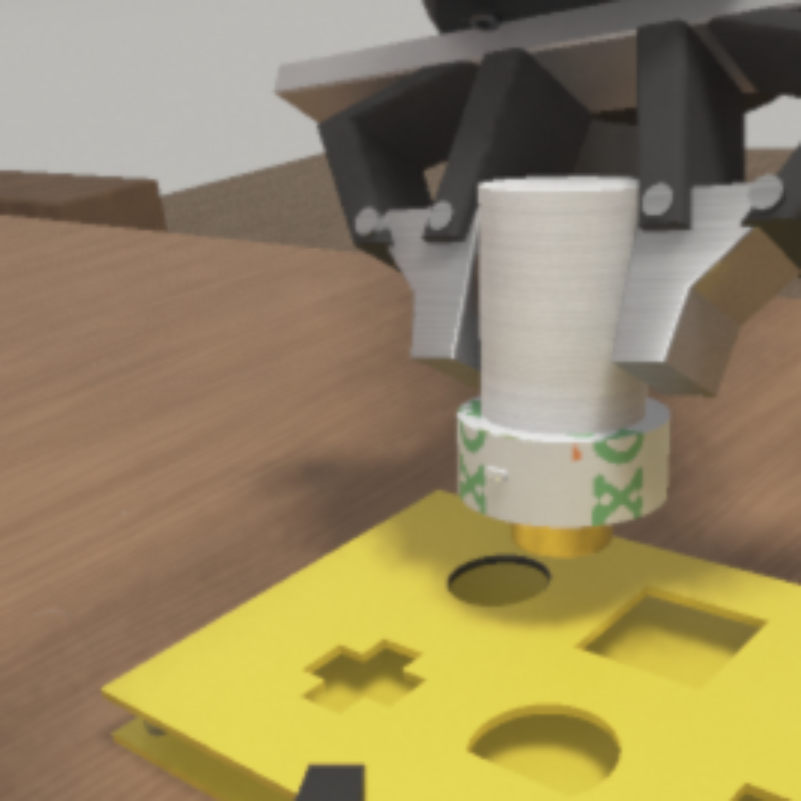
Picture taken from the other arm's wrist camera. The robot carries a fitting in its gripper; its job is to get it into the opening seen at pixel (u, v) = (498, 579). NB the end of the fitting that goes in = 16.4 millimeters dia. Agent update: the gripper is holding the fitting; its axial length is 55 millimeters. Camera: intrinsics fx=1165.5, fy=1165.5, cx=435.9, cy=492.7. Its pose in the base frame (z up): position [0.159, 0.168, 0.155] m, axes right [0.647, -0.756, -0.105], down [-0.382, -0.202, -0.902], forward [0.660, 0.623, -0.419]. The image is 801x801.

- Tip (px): [561, 538]
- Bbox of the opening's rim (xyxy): [448, 555, 549, 605]
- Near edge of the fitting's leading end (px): [564, 557]
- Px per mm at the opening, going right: 6.0
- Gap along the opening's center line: 9 mm
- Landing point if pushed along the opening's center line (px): [564, 587]
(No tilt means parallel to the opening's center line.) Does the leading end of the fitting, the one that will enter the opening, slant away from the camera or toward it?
toward
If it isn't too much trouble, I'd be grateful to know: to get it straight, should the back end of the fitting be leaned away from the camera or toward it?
Toward
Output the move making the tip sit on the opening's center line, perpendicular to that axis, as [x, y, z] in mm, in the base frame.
[-3.4, 11.1, 0.0]
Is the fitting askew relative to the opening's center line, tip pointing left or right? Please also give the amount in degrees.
Left, 4°
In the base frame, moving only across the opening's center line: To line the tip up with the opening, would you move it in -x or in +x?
-x
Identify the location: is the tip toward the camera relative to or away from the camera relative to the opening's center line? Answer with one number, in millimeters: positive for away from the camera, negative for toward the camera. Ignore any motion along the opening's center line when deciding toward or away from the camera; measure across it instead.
-4
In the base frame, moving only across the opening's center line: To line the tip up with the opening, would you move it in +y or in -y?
+y
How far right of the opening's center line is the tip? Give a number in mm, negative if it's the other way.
11
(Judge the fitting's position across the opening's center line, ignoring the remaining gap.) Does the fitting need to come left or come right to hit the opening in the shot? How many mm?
Left, 11 mm
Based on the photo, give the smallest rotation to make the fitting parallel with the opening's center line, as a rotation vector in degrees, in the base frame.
[0, -7, 0]
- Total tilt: 7°
